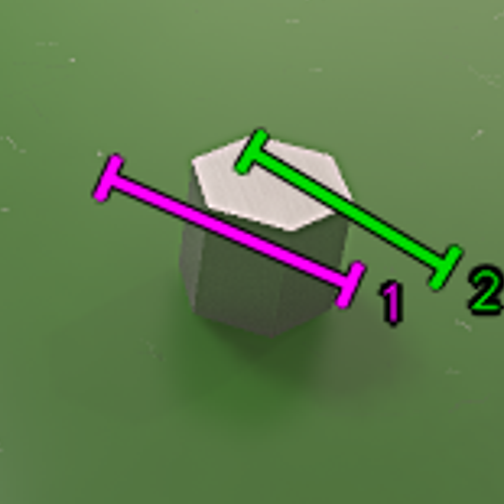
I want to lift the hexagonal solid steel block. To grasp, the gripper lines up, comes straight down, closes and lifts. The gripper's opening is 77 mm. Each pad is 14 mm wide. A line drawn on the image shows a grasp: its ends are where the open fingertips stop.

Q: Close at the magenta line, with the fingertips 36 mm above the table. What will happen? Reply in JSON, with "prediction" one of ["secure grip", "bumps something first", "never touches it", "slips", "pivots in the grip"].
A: {"prediction": "slips"}
